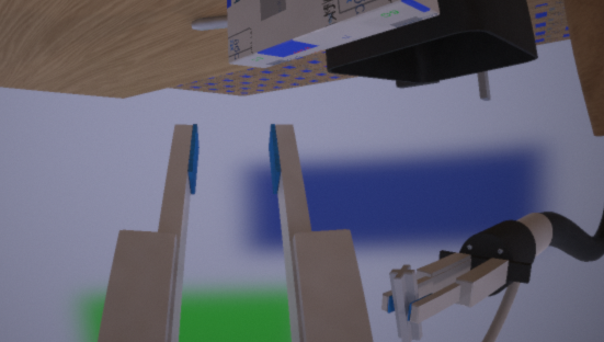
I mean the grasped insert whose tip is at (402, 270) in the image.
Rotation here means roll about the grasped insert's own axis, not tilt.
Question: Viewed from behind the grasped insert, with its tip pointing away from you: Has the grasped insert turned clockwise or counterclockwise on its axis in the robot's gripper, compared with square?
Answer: clockwise

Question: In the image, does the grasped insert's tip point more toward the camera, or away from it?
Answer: toward
